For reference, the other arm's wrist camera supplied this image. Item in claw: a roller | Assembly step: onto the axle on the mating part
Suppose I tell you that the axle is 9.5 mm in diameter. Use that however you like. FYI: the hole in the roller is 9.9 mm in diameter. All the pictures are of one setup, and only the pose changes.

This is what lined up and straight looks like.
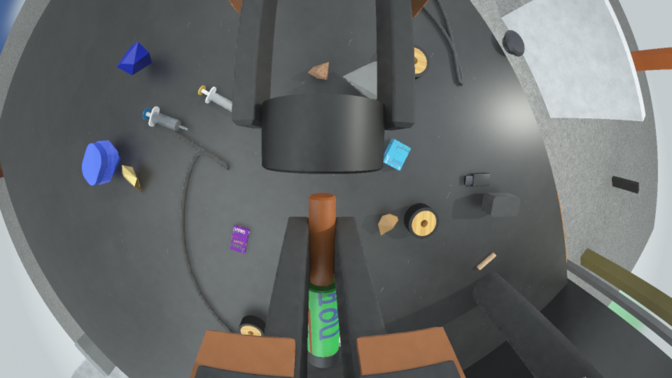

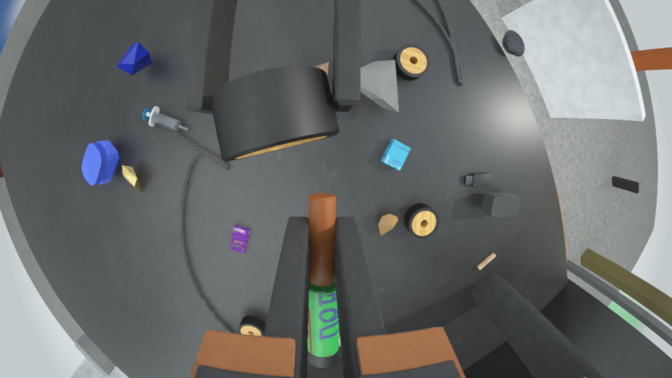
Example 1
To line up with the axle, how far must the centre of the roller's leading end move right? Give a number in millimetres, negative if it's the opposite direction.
14.1
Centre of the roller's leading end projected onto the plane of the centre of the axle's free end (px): (282, 194)

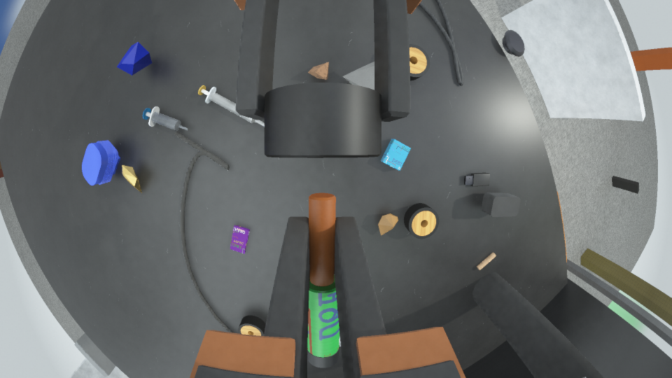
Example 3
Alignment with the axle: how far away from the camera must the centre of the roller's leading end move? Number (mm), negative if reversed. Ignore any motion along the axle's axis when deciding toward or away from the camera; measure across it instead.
-3.7
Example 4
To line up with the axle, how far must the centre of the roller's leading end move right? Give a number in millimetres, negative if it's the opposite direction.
0.0
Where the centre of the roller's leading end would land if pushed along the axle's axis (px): (322, 193)

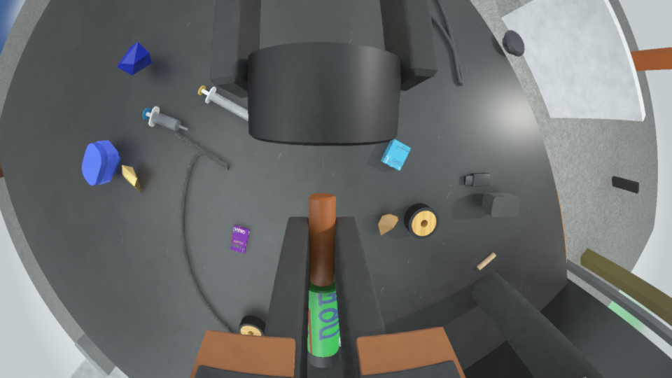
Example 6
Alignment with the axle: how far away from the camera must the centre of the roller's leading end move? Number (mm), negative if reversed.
13.8
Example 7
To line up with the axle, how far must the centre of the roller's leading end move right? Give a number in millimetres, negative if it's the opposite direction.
0.1
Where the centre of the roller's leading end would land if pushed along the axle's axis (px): (321, 205)

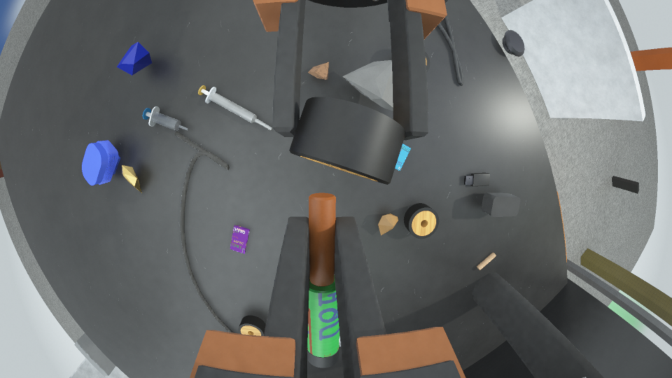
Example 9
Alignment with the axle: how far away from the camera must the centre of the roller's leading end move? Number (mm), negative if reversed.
-11.6
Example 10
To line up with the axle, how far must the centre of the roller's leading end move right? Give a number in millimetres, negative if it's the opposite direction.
-6.0
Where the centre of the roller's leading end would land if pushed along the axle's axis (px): (338, 189)

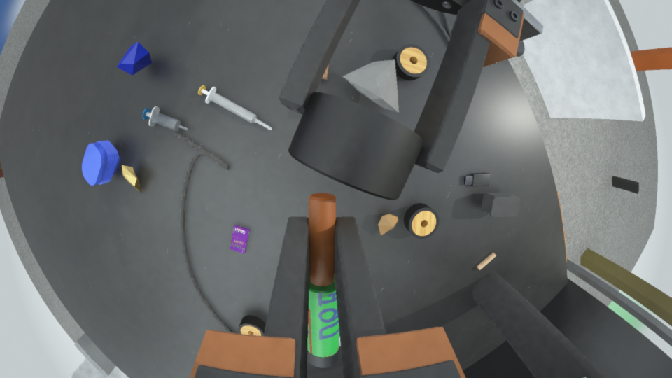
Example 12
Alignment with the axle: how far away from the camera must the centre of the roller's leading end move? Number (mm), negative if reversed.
-0.3
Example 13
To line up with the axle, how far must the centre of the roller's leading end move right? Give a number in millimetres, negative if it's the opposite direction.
-7.2
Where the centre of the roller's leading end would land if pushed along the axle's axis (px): (342, 195)

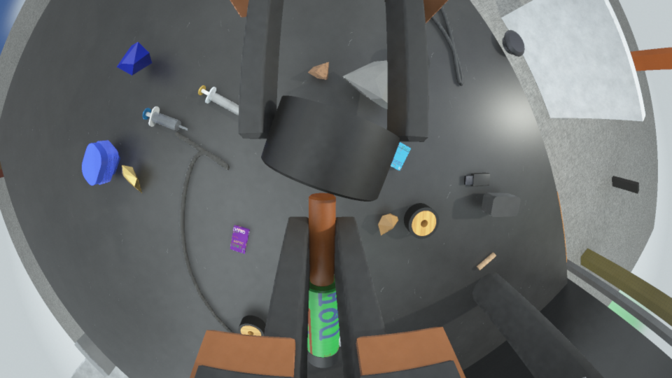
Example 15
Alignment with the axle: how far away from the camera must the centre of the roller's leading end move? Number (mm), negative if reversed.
1.9
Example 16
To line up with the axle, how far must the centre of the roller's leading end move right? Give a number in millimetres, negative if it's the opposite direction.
1.0
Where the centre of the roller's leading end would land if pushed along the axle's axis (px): (319, 196)

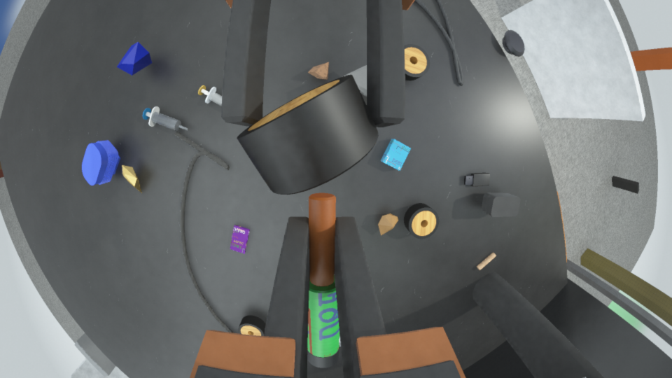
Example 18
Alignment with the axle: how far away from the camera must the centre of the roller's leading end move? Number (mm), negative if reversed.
0.0
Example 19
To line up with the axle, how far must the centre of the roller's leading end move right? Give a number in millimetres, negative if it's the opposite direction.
0.0
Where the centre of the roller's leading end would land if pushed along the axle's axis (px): (322, 195)
